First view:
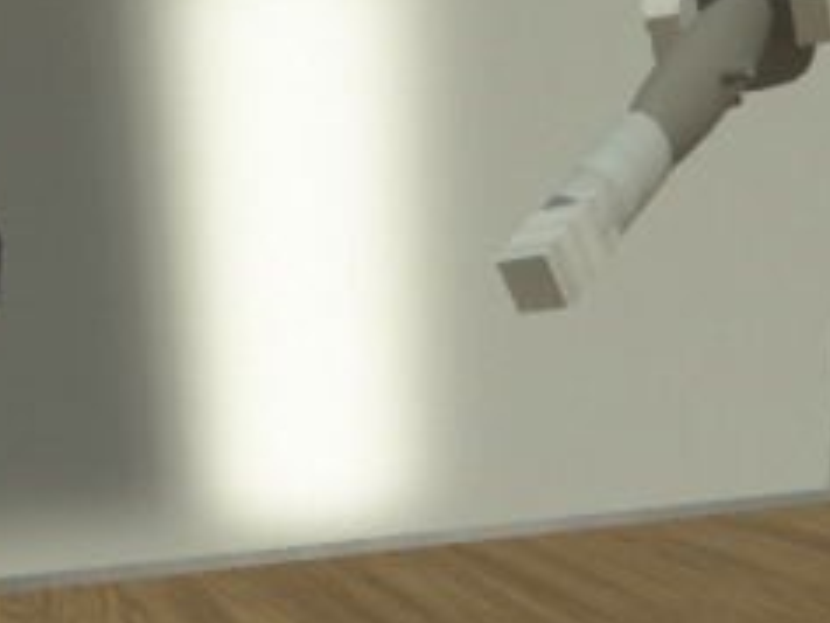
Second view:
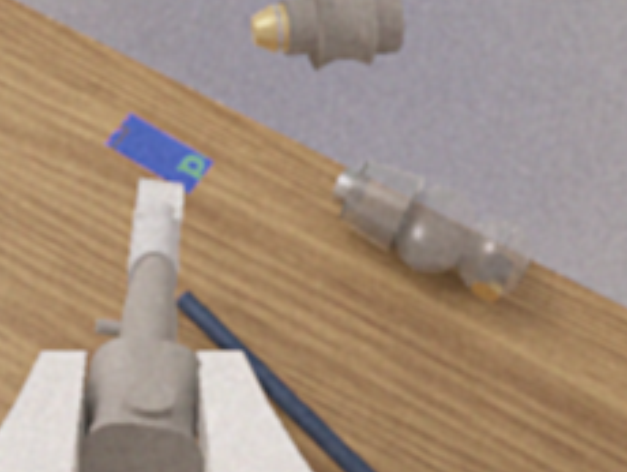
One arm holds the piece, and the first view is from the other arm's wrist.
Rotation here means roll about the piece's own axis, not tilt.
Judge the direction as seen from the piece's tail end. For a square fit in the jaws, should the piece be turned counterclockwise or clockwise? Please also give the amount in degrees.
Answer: counterclockwise, 8°
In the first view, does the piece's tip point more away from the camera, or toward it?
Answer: toward
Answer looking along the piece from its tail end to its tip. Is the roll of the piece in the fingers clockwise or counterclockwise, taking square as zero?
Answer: clockwise
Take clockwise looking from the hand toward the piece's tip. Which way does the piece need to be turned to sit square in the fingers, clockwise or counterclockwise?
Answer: counterclockwise
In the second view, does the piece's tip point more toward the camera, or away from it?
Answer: away
